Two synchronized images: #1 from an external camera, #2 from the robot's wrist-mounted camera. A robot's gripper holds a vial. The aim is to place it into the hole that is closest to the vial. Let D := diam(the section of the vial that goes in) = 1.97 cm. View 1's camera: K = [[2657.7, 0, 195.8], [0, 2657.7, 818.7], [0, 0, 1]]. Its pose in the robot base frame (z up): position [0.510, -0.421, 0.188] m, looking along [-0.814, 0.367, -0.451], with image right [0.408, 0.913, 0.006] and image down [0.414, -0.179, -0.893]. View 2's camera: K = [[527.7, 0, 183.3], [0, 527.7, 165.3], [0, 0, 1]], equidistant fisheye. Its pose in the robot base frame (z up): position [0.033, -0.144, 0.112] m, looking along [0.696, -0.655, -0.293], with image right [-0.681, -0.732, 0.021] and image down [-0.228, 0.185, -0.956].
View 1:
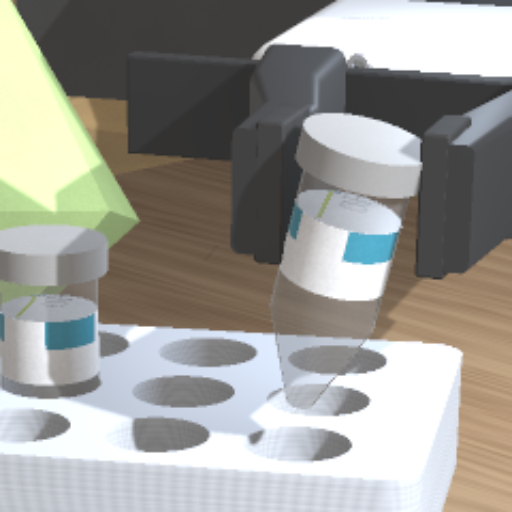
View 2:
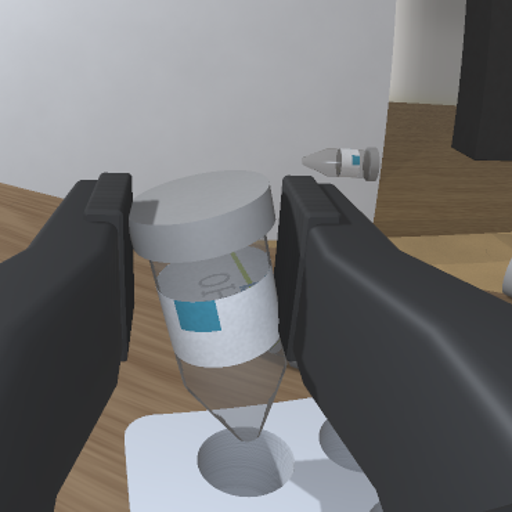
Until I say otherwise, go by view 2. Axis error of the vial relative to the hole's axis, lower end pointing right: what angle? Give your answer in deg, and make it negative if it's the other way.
+13.7
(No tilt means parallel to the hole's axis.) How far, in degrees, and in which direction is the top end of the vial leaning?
13.7° to the left
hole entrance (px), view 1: (297, 443)
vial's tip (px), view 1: (299, 403)
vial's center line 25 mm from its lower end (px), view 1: (331, 280)
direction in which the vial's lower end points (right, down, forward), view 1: [-0.21, 0.81, 0.54]
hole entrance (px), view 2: (246, 459)
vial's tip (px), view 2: (248, 433)
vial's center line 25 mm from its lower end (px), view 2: (227, 336)
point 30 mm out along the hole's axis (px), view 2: (260, 350)
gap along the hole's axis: 8.1 mm
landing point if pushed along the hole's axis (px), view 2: (245, 458)
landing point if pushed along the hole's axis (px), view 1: (298, 444)
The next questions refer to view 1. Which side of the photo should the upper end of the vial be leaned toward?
The left.
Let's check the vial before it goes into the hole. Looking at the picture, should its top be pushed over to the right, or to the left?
Left
